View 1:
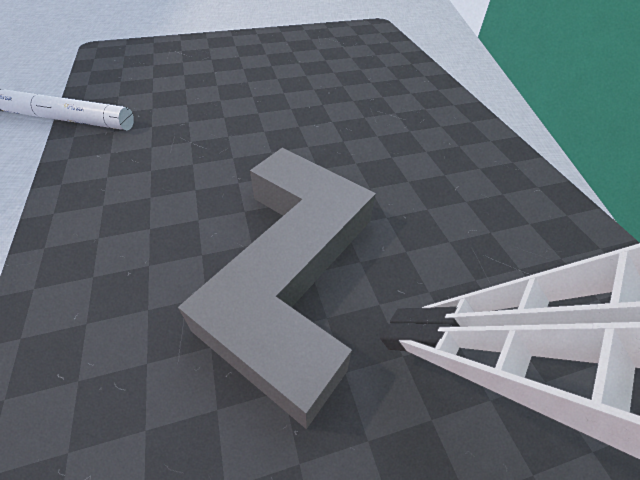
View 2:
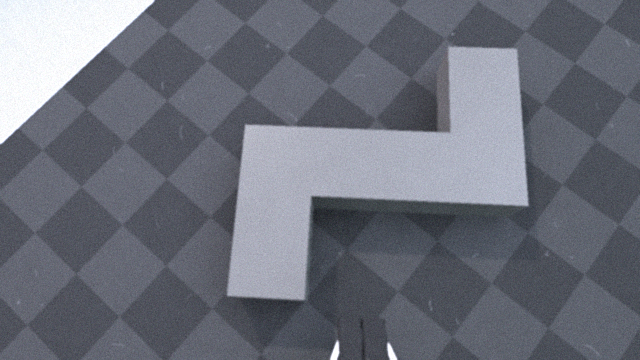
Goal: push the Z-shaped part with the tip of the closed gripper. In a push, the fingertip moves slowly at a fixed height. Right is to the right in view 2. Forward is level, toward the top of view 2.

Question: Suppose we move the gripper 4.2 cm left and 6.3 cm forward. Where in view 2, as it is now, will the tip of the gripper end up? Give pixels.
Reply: (252, 160)

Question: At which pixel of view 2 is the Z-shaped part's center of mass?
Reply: (379, 172)

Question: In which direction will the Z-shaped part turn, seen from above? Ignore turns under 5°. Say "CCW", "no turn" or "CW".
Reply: CW
